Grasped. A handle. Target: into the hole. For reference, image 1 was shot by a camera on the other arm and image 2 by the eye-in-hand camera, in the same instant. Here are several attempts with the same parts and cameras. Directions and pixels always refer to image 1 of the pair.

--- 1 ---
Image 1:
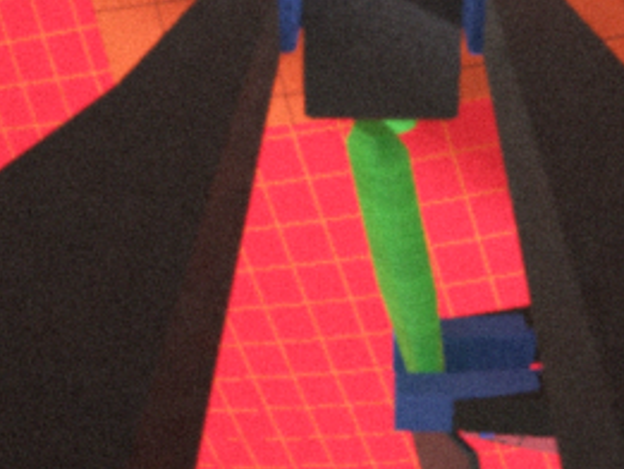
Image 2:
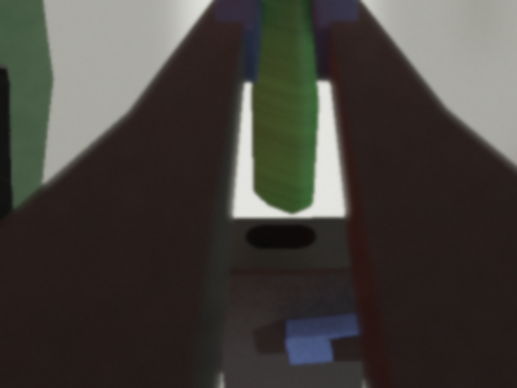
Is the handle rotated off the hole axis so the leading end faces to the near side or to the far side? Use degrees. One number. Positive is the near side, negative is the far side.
-2
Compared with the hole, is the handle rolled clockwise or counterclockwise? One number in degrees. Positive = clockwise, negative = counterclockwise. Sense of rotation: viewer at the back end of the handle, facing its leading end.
27
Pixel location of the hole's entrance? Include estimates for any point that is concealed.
[369, 66]
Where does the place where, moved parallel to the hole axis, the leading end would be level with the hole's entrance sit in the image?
[372, 68]
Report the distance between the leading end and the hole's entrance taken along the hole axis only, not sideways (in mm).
11 mm

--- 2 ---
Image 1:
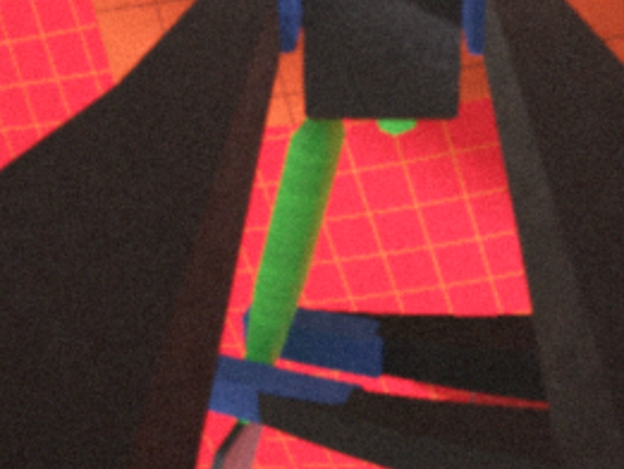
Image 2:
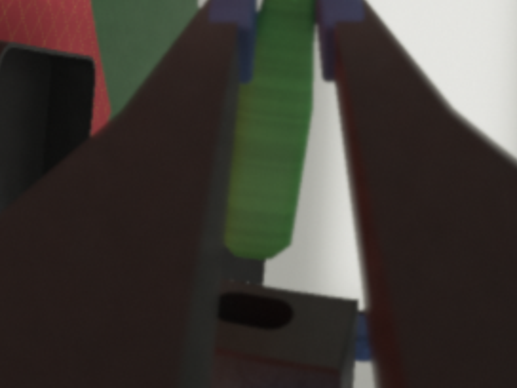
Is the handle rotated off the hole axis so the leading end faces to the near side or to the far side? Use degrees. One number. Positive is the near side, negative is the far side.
-5
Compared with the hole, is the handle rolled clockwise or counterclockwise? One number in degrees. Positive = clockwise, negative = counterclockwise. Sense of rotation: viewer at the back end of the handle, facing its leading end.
-14
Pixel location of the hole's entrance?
[369, 66]
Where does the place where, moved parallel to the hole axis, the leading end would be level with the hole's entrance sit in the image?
[323, 62]
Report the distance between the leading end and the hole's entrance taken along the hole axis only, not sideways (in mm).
11 mm
